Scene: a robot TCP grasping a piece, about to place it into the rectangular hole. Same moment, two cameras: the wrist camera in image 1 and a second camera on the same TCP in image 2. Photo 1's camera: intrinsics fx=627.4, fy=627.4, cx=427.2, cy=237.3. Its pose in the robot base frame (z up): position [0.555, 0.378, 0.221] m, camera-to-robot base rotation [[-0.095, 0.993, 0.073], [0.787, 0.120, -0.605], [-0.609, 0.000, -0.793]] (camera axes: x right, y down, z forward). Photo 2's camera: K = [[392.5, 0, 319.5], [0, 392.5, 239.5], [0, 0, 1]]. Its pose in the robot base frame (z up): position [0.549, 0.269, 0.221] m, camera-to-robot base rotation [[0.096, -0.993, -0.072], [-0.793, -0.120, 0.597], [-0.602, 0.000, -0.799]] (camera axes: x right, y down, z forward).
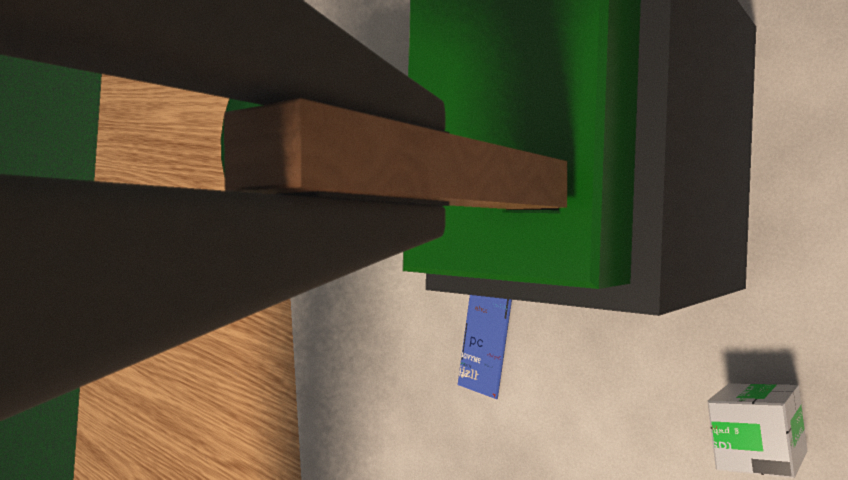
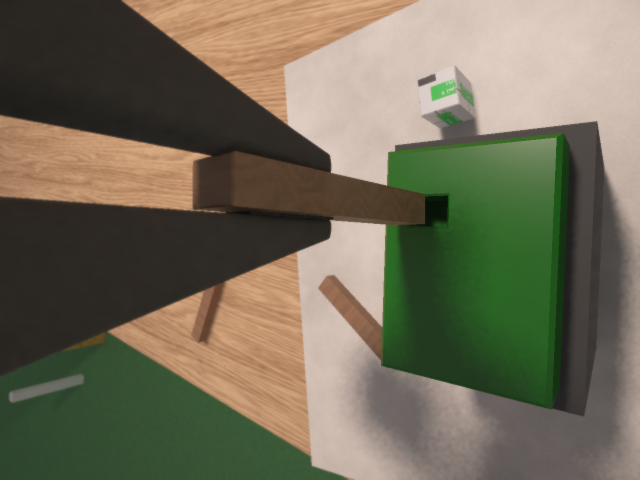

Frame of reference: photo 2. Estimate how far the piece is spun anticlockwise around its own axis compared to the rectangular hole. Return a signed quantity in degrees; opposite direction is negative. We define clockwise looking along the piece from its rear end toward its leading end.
+2

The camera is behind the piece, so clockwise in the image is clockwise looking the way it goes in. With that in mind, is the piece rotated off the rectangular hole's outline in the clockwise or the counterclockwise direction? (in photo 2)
It's rotated off in the counterclockwise direction.
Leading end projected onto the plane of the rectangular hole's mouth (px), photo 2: (413,211)
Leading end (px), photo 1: (539,185)
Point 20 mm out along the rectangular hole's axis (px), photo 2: (397,206)
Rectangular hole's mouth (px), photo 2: (427,211)
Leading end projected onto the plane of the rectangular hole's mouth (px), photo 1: (550,187)

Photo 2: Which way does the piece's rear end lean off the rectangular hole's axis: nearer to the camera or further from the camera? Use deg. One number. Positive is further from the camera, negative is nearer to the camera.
+3

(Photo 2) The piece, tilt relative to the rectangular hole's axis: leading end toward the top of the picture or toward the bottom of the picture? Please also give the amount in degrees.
0°
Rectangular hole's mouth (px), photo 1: (531,187)
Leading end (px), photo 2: (407,210)

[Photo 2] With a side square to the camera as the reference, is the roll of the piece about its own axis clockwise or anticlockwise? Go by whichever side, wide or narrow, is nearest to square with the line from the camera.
Anticlockwise
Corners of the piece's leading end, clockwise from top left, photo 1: (511,165), (567,161), (567,207), (512,209)
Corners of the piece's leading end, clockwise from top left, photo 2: (390,197), (425,194), (425,224), (390,225)
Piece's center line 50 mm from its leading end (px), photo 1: (375,163)
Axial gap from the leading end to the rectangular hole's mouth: 5 mm
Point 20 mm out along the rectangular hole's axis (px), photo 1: (477,180)

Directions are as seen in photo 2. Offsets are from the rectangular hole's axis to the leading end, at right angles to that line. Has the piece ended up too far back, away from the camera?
Yes

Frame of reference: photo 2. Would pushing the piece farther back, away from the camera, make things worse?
Yes
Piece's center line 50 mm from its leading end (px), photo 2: (291,193)
